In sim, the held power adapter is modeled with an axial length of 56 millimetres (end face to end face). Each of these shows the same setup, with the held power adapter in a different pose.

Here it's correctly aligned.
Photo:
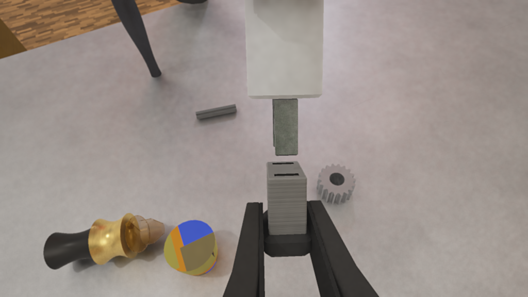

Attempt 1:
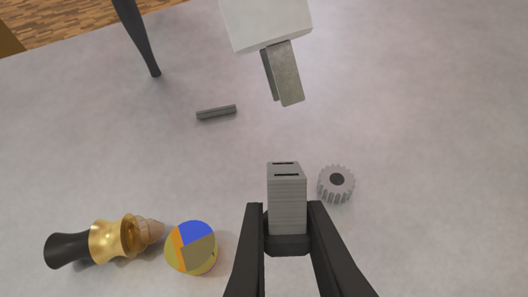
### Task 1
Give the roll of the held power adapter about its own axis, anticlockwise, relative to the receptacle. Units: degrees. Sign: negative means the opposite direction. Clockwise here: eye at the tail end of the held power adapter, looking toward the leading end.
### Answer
+7
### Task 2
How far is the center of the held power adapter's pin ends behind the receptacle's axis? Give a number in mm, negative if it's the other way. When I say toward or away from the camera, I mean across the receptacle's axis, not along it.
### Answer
-1.7
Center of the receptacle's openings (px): [284, 168]

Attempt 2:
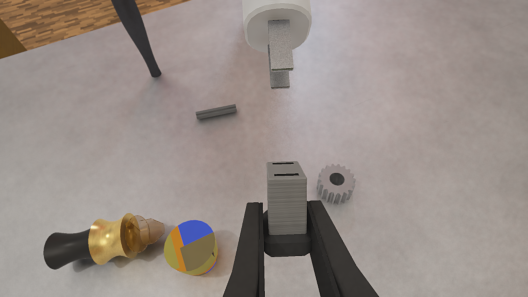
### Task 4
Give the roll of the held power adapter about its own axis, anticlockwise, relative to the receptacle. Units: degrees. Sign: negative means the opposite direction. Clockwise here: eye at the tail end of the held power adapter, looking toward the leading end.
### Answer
0
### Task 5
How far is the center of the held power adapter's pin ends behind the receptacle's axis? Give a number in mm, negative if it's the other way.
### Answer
+4.4
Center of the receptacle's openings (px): [284, 168]

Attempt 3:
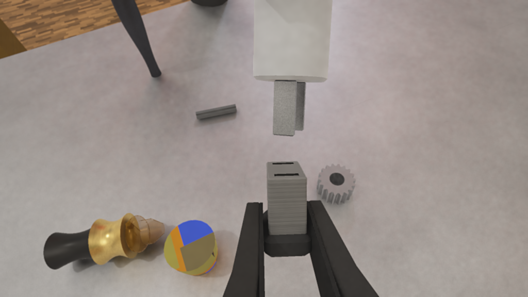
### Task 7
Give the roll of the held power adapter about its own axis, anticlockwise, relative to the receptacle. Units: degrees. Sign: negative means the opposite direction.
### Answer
-21
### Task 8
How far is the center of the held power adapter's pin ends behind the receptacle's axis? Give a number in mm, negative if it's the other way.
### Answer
+4.0
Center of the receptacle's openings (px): [284, 168]
